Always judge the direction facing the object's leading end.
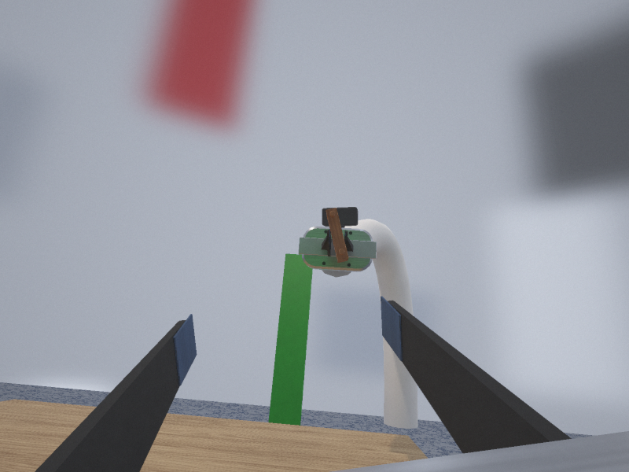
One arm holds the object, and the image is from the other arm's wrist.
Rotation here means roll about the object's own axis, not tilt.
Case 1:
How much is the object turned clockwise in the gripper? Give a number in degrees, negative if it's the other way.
-16.5
